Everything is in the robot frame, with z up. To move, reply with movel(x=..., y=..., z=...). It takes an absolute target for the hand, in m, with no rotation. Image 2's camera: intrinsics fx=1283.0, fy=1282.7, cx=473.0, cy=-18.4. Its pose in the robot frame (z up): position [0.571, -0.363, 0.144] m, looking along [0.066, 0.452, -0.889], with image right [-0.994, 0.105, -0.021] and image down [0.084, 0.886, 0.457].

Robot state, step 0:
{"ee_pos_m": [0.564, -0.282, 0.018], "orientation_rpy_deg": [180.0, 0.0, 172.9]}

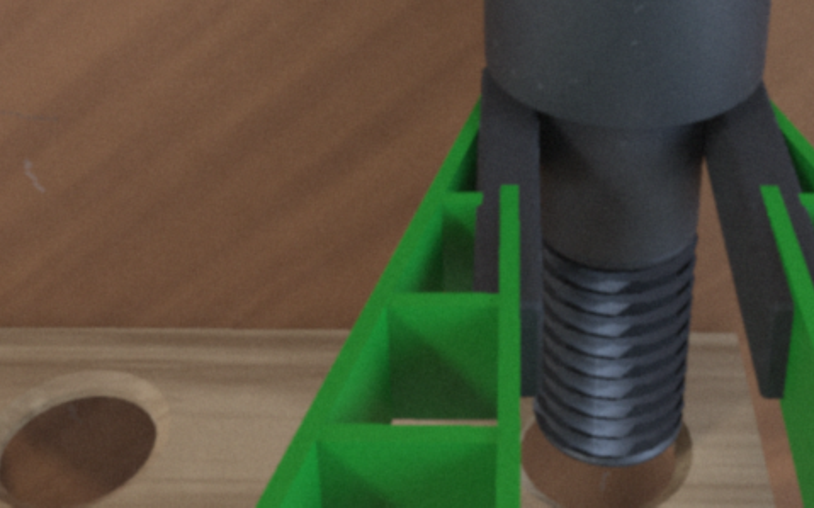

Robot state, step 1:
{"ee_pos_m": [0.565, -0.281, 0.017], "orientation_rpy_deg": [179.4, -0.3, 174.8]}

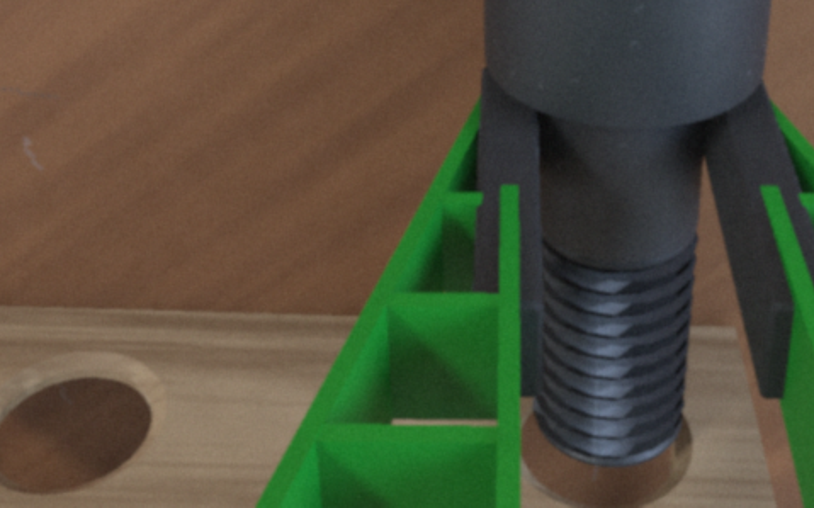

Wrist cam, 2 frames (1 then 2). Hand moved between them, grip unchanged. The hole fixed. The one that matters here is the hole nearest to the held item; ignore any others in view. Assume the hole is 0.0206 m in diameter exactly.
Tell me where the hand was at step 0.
[0.564, -0.282, 0.018]
